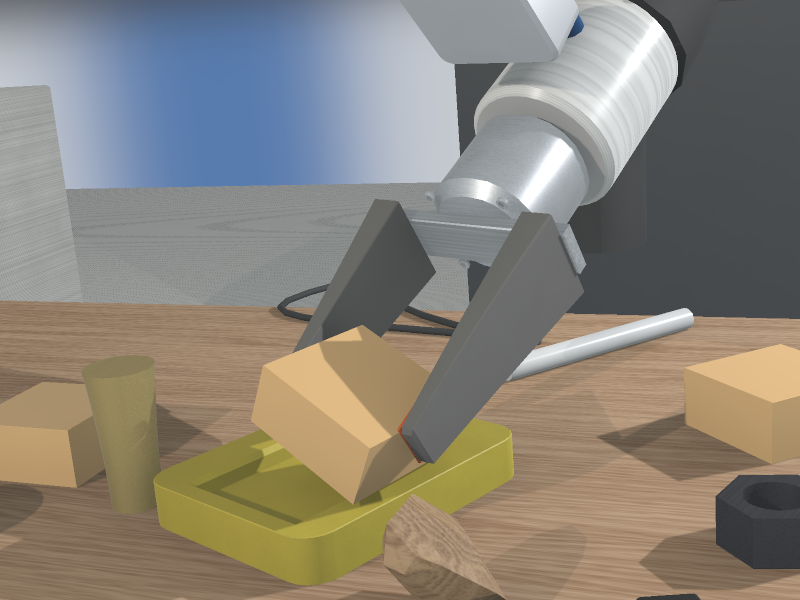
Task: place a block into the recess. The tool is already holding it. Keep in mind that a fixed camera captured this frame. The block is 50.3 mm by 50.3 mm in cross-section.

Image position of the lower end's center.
(350, 436)
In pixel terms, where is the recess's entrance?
(301, 472)
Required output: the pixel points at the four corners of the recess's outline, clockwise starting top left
(192, 482), (306, 432), (410, 463), (296, 520)
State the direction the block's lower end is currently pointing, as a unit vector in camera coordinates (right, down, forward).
[-0.24, 0.83, 0.51]
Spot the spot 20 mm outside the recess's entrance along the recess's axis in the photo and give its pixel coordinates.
(296, 420)
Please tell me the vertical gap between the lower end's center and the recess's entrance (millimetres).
12.1
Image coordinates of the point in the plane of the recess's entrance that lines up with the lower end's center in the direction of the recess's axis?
(353, 467)
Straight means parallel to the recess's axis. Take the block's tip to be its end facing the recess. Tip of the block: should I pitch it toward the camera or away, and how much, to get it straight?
Toward, 19°
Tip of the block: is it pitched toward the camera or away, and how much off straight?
Away, 19°
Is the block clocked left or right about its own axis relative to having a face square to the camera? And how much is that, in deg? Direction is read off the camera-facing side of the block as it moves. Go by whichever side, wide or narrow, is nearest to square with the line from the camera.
34 degrees left
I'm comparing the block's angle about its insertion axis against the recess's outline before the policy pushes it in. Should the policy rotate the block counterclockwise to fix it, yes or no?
No.
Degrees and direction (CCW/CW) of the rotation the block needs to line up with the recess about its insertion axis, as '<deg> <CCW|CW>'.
3 CW
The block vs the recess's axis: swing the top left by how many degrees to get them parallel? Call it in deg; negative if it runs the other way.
16
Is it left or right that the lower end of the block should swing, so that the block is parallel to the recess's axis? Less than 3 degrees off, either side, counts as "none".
Right
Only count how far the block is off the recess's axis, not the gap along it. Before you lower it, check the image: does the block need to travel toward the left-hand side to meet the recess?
Yes
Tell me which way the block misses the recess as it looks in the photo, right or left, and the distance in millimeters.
Right, 18.5 millimeters
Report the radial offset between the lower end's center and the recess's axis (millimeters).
18.5
